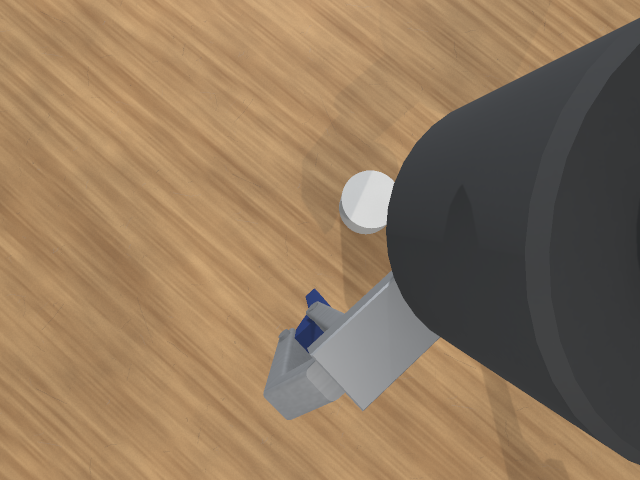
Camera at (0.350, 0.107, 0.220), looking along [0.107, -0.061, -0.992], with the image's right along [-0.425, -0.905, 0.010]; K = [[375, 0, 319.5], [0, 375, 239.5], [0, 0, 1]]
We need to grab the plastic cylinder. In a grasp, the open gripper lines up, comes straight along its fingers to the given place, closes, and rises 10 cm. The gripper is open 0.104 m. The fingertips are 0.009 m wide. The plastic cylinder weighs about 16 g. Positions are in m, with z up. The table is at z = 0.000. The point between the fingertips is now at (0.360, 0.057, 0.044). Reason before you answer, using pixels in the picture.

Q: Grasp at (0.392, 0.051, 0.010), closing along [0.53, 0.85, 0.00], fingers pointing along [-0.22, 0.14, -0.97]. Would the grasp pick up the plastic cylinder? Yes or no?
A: Open fingertips: (284, 167) and (463, 189)
Their height above the table: 0.010 m
Way in: clear.
The fingers overlap it by 0.012 m from their tips.
They meet a corner or a slope.
That's too steep for friction to hold.
Answer: No
